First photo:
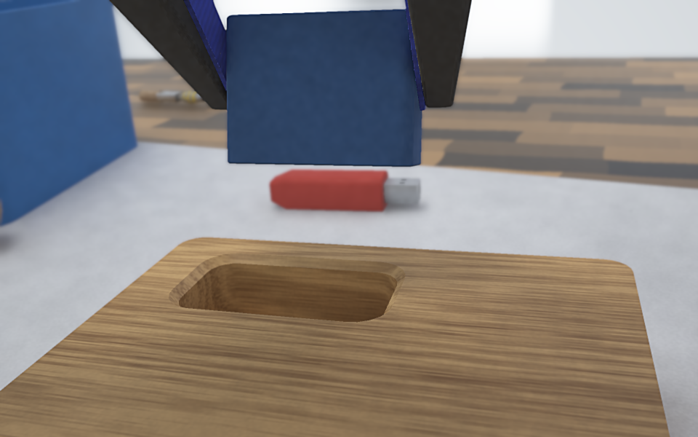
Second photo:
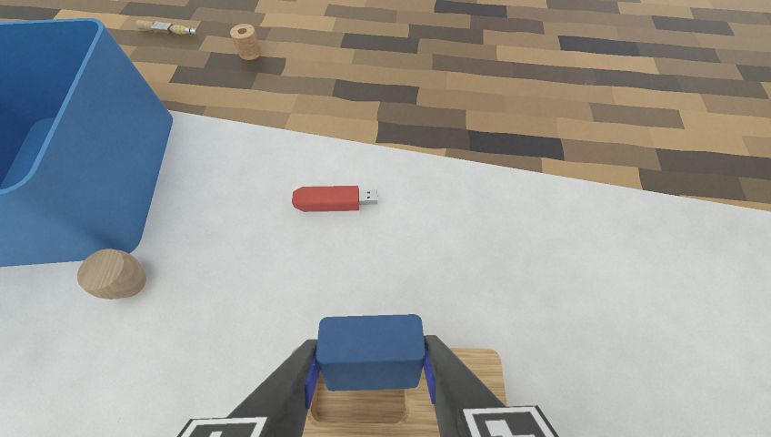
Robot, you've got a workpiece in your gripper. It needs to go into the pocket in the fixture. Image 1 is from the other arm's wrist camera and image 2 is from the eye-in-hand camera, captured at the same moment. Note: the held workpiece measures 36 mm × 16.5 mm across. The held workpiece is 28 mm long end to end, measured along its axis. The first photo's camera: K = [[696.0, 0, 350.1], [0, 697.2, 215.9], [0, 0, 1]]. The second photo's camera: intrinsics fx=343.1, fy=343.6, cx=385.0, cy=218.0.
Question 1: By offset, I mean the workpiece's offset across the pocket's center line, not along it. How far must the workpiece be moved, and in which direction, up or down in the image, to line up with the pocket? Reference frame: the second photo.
9.2 mm down
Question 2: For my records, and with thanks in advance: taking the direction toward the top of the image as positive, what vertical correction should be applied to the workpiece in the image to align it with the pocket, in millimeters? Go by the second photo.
-9.2 mm
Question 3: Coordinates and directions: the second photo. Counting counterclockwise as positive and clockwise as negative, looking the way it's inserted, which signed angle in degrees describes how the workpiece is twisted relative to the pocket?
3°
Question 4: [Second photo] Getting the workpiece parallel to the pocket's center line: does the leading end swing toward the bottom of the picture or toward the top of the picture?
Up
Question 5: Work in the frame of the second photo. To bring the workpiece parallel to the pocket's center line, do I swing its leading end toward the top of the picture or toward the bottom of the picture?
Up
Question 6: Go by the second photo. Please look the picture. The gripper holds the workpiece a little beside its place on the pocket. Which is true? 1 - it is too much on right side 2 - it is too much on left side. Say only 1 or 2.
1
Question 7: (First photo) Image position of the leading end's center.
(325, 164)
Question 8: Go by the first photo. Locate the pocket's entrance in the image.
(288, 283)
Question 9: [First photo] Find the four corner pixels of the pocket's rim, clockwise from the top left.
(167, 301), (216, 255), (401, 266), (376, 319)
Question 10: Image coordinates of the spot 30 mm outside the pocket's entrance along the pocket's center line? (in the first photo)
(272, 135)
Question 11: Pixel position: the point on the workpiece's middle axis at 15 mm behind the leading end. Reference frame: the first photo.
(326, 86)
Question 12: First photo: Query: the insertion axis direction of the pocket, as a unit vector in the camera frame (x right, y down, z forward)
[0.06, 0.93, 0.36]
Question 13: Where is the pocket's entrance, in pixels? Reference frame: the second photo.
(358, 394)
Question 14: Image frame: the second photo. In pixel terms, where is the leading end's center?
(372, 367)
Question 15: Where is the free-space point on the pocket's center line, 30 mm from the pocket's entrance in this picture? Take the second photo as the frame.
(353, 393)
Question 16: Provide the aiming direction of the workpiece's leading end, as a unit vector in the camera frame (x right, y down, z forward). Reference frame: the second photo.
[-0.01, 0.69, 0.72]
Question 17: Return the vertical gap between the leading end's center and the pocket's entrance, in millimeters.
21.8
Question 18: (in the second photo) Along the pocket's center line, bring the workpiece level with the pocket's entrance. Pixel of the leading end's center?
(373, 371)
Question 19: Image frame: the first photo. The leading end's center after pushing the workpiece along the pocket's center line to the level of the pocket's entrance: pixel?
(333, 265)
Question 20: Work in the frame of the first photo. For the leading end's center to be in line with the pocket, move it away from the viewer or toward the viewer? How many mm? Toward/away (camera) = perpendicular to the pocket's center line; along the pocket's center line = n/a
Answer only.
6.4 mm toward
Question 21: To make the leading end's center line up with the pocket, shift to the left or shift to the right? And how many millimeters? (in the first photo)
9.4 mm left
